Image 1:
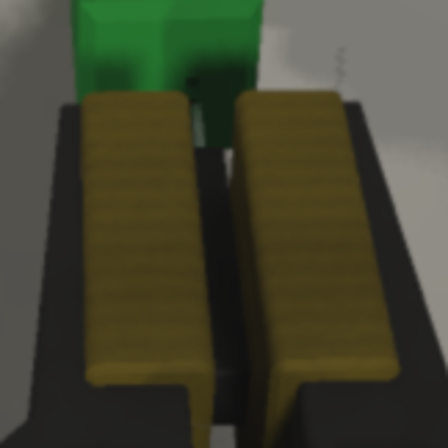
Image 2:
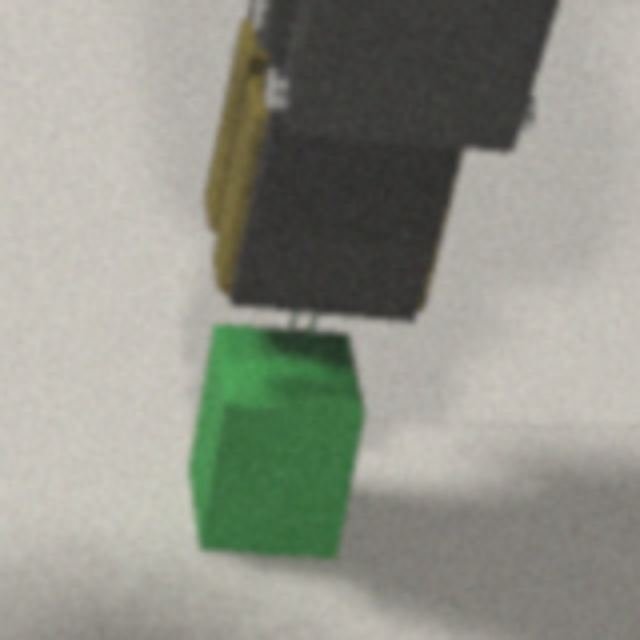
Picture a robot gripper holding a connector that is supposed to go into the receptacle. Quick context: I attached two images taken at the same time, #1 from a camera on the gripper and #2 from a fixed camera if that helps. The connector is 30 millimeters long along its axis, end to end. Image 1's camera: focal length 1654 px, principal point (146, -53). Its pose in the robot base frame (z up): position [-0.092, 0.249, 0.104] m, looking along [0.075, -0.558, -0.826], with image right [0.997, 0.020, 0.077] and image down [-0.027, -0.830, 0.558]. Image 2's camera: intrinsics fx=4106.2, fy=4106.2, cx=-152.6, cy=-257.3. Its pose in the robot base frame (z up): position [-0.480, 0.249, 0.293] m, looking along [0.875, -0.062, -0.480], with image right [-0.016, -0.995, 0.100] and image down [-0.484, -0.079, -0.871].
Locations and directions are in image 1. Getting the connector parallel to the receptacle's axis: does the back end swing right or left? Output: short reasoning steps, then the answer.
Tip at (195, 118)
30 mm back along its center line: (223, 396)
If it were straight, that would be at (238, 389)
The difference has a component of 16.0 px left
At about 14.02 px/mm, that's 16.0 / 14.02 = 1.1 mm
Its back end leans asin(1.1 / 30) = 2° that way, so its tip points right
Final answer: right
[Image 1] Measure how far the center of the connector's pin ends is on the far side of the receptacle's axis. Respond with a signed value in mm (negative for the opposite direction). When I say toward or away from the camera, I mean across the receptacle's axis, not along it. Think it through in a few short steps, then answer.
Image 1: tip at (195, 118), receptacle at (191, 94)
Image 2: tip at (300, 330), receptacle at (296, 351)
Let g be the gap along the axis, d the offset away from image 1's camera, and s the offset to the right in image 1
s ≈ 0.0 mm
In image 1 it looks 2.1 mm out along the axis: 0.64 g + 0.77 d = 2.1
In image 2 it looks 0.1 mm across the axis (right is positive): 0.93 d - 0.37 s = 0.1
Solving: g = 3.2 mm, d = 0.1 mm
Final answer: 0.1
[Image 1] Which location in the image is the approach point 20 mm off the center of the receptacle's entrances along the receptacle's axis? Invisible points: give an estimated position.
(217, 257)
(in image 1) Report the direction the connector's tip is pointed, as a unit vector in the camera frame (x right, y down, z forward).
[-0.04, -0.58, 0.81]
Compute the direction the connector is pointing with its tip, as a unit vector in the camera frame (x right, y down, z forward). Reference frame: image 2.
[-0.12, 0.85, 0.51]
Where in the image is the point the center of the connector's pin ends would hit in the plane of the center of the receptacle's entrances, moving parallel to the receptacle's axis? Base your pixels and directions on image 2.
(297, 351)
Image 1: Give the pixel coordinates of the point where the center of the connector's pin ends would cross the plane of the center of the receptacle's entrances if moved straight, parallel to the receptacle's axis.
(191, 95)
